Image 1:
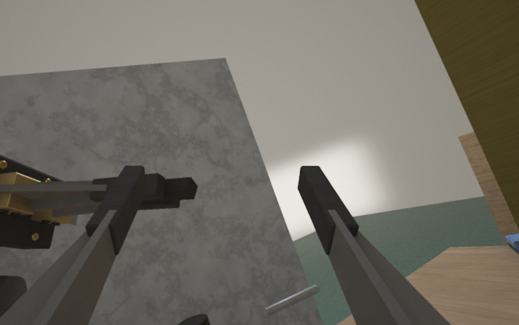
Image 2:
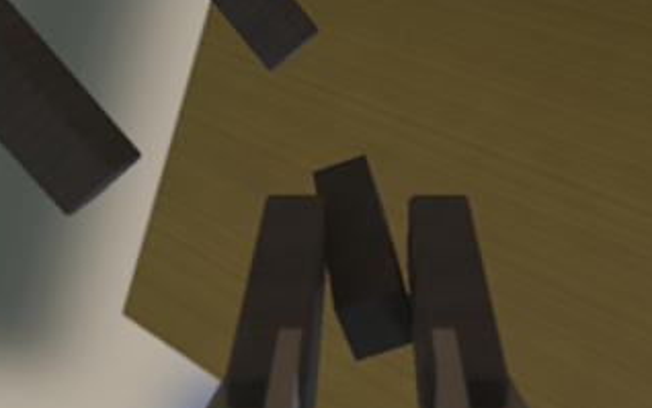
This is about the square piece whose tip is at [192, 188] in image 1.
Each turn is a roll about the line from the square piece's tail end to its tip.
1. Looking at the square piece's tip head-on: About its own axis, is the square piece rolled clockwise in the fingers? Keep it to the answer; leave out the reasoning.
yes

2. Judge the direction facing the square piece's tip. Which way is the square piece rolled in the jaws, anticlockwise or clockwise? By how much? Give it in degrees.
17° clockwise

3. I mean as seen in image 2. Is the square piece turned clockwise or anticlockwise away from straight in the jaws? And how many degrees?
17° anticlockwise

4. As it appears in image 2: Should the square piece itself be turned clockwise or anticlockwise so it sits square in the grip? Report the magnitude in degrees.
17° clockwise
